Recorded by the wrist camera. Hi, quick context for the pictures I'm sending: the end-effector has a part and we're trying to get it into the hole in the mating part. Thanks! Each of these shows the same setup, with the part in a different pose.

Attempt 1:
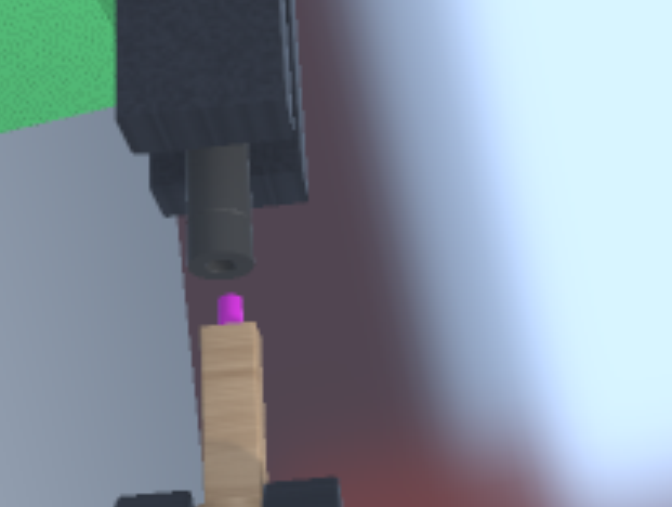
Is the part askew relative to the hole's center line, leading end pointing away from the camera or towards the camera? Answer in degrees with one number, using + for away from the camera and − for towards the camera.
0
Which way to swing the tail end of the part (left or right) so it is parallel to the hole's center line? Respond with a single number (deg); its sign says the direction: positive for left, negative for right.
0
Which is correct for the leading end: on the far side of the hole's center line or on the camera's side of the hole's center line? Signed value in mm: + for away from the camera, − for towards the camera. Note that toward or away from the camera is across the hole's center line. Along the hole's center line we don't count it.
8.4
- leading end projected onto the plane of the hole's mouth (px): (229, 291)
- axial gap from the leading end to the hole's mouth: 1.3 mm

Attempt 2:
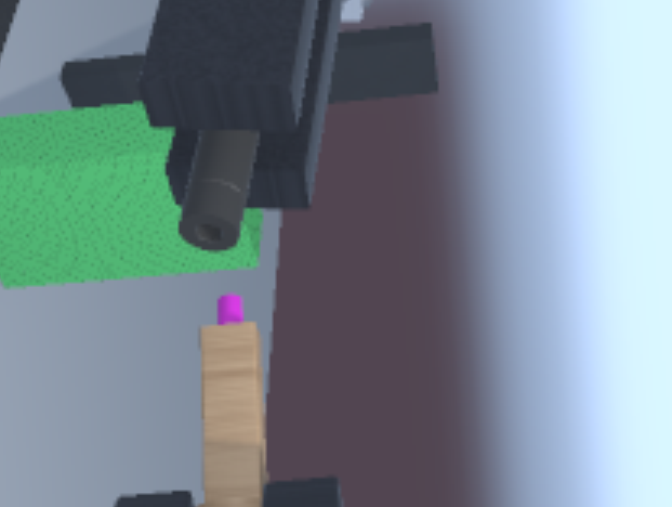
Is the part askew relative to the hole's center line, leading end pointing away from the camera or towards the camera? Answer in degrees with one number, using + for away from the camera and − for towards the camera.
-8
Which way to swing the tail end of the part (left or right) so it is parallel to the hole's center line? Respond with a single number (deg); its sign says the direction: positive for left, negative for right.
12
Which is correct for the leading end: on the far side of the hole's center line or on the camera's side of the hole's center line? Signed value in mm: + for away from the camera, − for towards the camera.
1.3
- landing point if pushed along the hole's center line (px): (240, 244)
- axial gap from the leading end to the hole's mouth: 9.7 mm

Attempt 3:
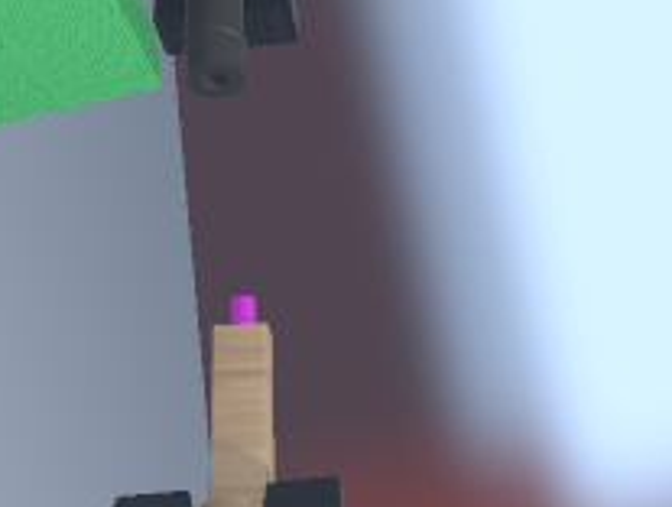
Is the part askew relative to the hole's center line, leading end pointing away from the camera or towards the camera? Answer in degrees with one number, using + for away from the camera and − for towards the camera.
1
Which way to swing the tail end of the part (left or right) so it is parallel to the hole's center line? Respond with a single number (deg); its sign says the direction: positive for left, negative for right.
-2
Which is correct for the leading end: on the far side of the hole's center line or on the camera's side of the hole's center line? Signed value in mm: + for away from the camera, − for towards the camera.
4.2
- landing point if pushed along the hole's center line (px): (236, 96)
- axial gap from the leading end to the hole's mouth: 34.5 mm
